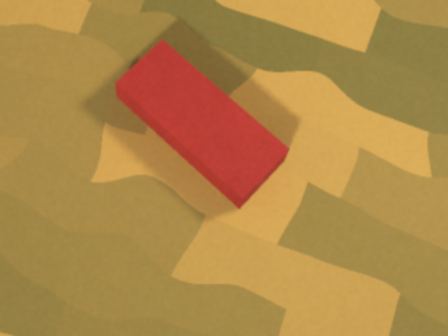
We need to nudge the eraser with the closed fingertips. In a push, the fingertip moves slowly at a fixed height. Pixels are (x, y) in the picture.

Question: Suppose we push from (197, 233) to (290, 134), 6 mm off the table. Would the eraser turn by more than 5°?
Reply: Yes
